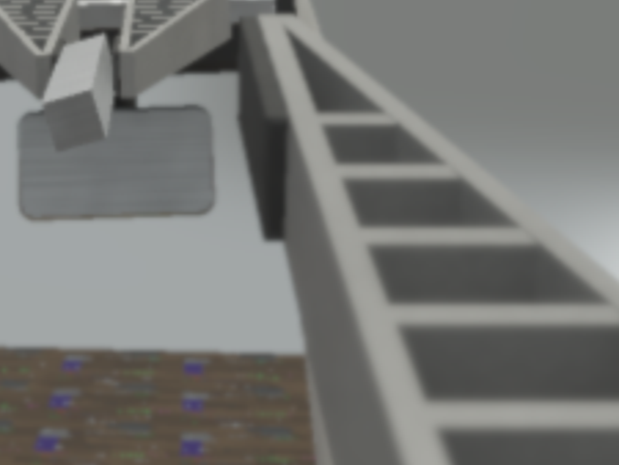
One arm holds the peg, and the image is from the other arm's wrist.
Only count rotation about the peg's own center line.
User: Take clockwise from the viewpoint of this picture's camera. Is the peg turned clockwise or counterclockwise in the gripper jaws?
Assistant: Counterclockwise
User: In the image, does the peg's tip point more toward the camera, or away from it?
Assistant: Toward
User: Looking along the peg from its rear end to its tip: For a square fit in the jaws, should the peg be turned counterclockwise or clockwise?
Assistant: Counterclockwise
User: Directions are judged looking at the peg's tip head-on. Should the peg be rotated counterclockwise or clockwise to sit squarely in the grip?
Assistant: Clockwise
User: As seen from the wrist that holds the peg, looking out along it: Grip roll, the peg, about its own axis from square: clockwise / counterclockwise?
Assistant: Clockwise
